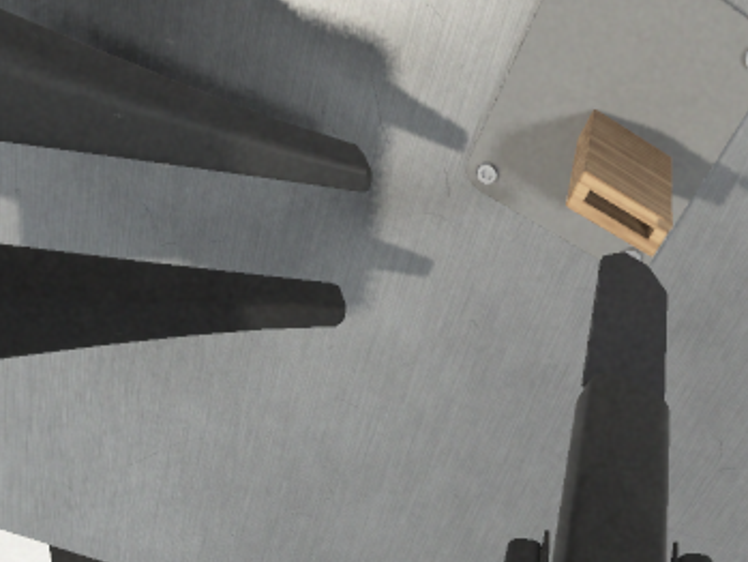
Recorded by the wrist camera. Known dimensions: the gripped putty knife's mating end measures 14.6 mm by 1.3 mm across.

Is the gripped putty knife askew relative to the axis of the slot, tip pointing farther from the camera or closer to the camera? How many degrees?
farther, 1°
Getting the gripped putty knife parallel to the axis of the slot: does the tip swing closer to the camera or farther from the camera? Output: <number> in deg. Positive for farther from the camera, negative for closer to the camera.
-1
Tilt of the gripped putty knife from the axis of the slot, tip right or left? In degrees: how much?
right, 1°
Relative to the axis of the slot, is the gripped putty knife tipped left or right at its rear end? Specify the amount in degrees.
left, 1°
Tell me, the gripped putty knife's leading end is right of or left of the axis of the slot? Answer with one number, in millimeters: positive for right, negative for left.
3.9
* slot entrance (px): [619, 215]
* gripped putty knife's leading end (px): [635, 259]
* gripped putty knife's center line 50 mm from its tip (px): [624, 389]
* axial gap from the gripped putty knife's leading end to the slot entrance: 18.4 mm
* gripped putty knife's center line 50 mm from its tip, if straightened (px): [629, 394]
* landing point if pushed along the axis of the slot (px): [637, 222]
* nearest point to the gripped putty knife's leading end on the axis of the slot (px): [616, 253]
